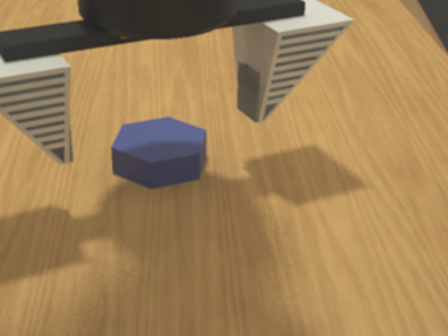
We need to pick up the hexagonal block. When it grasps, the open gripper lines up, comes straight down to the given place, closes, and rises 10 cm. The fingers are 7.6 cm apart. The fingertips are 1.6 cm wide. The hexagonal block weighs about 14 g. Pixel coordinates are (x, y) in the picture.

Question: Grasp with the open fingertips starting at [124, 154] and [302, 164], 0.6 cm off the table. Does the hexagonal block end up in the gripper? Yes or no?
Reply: No
